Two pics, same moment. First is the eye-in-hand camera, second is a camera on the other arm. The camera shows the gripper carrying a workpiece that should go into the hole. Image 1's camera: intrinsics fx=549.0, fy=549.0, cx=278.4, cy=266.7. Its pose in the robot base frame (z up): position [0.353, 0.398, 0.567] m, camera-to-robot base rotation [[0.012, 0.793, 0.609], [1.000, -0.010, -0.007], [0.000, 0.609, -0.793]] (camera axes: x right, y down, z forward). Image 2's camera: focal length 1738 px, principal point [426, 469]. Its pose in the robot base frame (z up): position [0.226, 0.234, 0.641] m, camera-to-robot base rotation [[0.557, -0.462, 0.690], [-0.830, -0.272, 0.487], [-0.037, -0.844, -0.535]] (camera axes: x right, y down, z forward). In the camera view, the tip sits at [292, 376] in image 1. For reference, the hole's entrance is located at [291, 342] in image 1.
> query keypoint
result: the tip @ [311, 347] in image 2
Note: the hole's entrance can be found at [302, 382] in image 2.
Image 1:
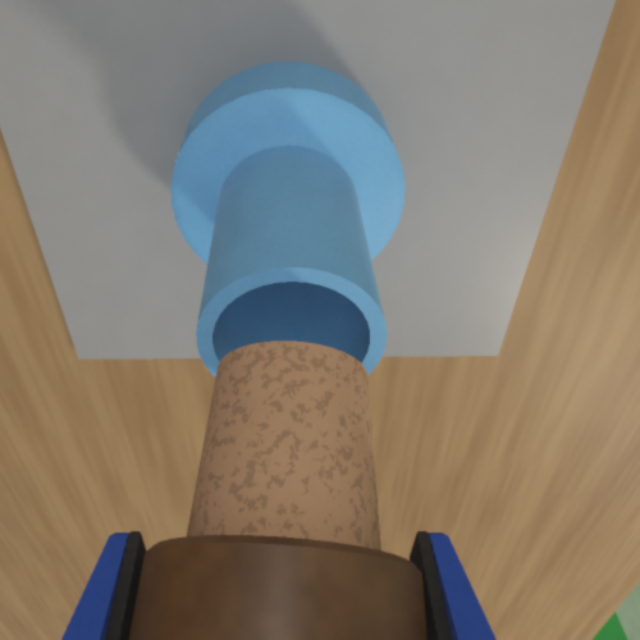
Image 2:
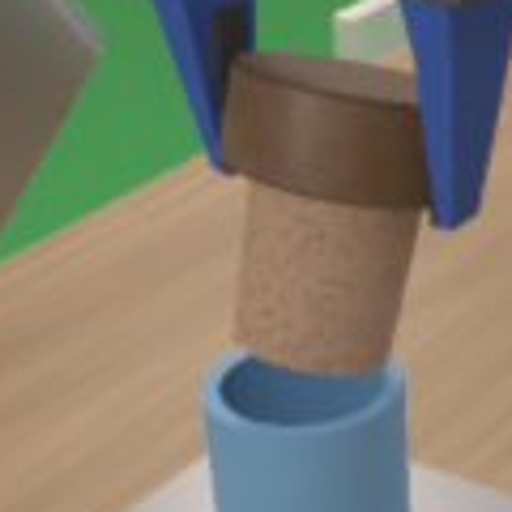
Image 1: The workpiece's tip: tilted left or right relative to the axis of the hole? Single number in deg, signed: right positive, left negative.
4

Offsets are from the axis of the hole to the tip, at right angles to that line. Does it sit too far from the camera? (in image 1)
Yes.

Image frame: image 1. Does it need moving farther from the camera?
No.

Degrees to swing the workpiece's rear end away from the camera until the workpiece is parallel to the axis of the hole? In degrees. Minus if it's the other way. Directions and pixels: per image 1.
-17

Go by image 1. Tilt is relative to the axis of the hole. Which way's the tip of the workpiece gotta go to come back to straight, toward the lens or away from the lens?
Away

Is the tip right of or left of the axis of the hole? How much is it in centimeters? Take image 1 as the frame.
0.00 cm
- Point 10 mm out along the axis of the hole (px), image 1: [292, 385]
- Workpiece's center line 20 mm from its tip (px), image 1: [285, 494]
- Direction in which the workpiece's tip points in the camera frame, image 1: [0.06, -0.81, 0.58]
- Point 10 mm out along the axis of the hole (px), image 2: [298, 330]
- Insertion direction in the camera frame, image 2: [0.04, 0.84, 0.54]
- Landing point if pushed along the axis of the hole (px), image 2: [313, 374]
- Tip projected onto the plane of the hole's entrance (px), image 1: [291, 354]

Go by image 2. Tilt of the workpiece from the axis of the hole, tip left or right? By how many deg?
14° left

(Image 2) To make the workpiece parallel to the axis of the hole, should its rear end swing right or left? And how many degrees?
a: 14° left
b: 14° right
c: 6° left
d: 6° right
a

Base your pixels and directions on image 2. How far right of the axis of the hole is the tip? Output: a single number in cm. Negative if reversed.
0.20
